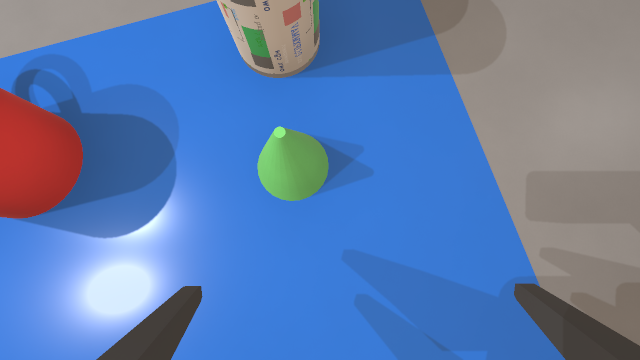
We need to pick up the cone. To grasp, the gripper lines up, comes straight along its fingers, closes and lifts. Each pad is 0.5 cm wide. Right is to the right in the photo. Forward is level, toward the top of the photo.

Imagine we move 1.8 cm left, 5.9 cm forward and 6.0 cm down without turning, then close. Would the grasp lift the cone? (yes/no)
yes

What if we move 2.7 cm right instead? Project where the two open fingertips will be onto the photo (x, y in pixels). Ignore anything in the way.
[283, 291] and [598, 289]

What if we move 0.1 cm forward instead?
[201, 287] and [514, 285]

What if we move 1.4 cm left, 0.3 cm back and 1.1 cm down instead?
[173, 294] and [457, 292]
